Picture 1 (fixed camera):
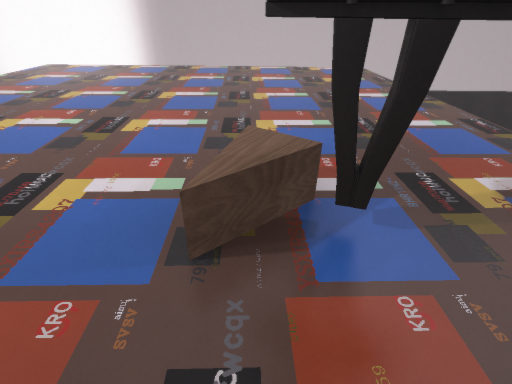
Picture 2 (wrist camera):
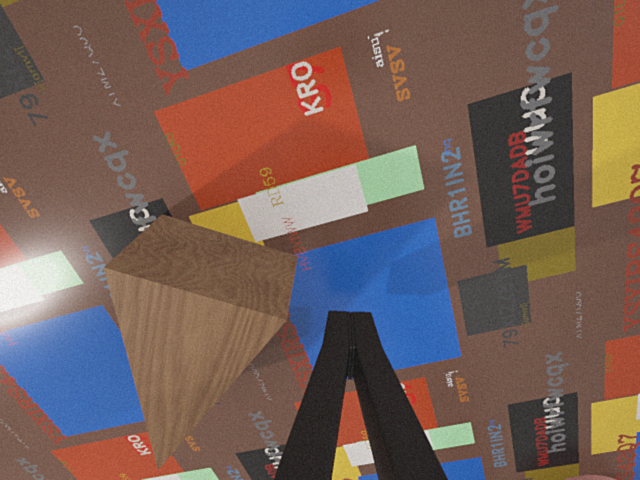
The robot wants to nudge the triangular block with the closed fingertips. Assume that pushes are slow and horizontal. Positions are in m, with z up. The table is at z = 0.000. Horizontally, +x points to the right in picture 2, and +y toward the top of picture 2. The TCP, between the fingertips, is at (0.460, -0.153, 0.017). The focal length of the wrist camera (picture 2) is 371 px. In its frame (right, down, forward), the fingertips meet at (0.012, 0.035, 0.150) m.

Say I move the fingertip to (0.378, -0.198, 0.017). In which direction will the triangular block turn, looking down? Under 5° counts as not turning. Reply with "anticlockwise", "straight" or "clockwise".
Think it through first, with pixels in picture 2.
The push goes from (348, 326) to (168, 400).
In picture 2, it goes mostly left.
The center of mass is at (201, 325). Projected to the push's height, it's at (204, 319).
The push's line passes below the center of mass.
Pushing left, below the center of mass, turns it clockwise.
Answer: clockwise

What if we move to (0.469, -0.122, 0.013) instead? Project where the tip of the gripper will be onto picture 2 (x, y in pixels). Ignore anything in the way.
(375, 255)
